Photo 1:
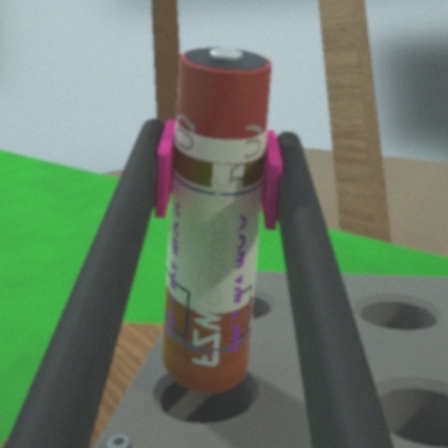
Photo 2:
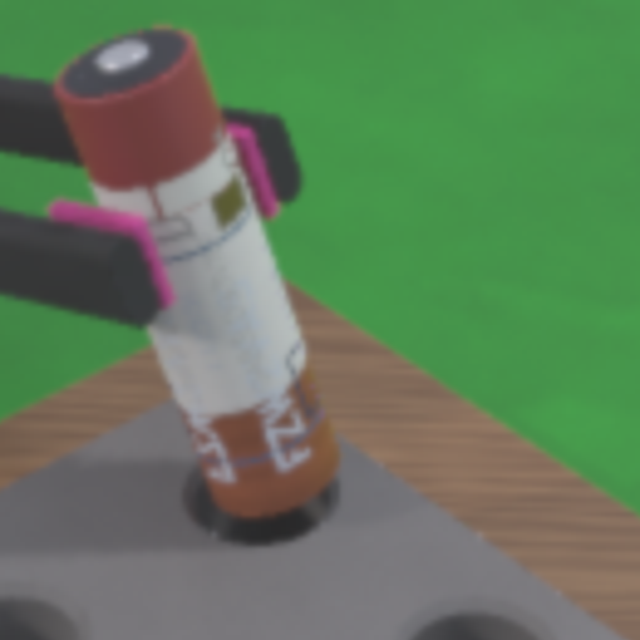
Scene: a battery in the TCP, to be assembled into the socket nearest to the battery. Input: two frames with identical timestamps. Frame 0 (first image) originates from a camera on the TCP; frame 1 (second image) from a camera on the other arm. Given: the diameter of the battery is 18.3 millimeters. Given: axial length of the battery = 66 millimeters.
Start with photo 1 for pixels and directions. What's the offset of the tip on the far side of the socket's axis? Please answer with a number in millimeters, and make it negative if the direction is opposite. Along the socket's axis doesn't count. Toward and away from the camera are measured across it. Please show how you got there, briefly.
Photo 1: tip at (204, 357), socket at (205, 389)
Photo 2: tip at (277, 473), socket at (261, 492)
Let g be the gap along the axis, d the offset away from photo 1's camera, and s the offset to the right in photo 1
s ≈ 0.2 mm
In photo 1 it looks 5.5 mm out along the axis: 0.89 g + 0.46 d = 5.5
In photo 2 it looks 2.1 mm across the axis (right is positive): 0.8 d - 0.6 s = 2.1
Solving: g = 4.7 mm, d = 2.8 mm
So: 2.8

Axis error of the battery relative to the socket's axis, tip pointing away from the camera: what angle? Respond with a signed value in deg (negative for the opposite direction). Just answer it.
16

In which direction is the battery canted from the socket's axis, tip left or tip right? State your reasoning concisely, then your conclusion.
Tip at (204, 357)
50 mm back along its center line: (220, 130)
If it were straight, that would be at (191, 114)
The difference has a component of 27.1 px right
At about 4.68 px/mm, that's 27.1 / 4.68 = 5.8 mm
Its tail end leans asin(5.8 / 50) = 7° that way, so its tip points left
So: Left
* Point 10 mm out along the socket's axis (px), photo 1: (202, 336)
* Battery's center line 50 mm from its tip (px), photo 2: (161, 163)
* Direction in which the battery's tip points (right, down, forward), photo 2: [0.26, 0.87, 0.41]
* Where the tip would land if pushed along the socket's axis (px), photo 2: (277, 500)
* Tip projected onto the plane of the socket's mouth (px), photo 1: (206, 382)

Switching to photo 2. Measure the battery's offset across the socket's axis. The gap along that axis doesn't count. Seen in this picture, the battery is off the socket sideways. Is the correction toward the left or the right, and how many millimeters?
Toward the left, 2.1 mm

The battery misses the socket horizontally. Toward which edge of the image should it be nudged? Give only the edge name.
left
